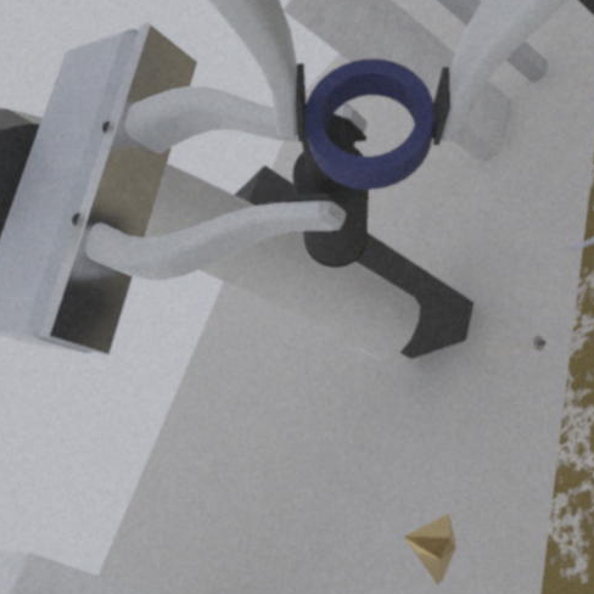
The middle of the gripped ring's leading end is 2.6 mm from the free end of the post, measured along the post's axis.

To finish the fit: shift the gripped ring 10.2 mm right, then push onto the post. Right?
Not yet. That move goes the wrong way. Tilt the gripped ring's rear end 3.8 degrees right, pivoting on its leading end. Shift the gripped ring 10.2 mm left. Then slide it straight on.

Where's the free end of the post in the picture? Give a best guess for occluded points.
(327, 132)

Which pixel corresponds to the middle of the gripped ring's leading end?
(370, 134)

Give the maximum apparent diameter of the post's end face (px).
37 px

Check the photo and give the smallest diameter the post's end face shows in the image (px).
33 px

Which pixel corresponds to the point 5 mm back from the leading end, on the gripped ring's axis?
(369, 122)

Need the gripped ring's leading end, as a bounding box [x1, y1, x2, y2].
[309, 81, 432, 190]

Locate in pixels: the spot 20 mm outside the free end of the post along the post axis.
(323, 81)

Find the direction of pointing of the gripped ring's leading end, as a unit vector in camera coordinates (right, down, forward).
[0.10, 0.29, 0.95]

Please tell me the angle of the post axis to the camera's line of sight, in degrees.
31.8 degrees
